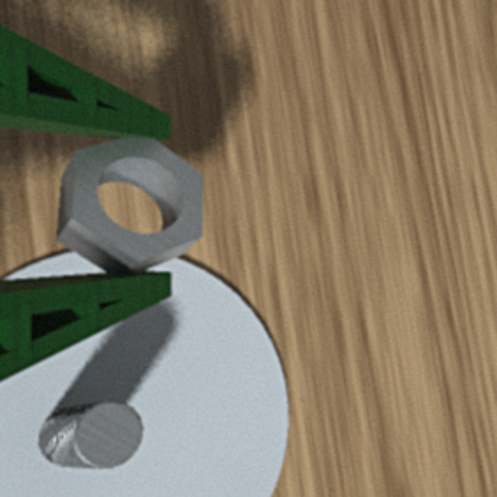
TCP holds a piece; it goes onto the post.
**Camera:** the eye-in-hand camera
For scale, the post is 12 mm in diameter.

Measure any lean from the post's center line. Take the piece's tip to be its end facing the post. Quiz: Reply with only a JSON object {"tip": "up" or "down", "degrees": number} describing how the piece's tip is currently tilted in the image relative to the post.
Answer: {"tip": "down", "degrees": 6.8}
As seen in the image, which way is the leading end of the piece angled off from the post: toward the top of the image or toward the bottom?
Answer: bottom
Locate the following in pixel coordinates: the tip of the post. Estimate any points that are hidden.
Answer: (110, 434)
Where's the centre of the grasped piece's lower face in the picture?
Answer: (122, 217)
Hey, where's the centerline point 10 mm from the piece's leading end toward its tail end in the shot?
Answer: (141, 195)
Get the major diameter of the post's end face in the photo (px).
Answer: 72
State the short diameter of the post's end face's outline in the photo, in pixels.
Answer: 64
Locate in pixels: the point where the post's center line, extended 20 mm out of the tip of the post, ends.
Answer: (150, 432)
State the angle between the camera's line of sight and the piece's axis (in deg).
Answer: 26.3
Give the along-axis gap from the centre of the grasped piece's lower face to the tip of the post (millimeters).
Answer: 16.6
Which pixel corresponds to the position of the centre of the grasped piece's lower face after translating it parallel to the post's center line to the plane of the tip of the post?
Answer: (92, 238)
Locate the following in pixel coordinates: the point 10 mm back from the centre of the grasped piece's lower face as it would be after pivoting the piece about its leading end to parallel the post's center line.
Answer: (143, 202)
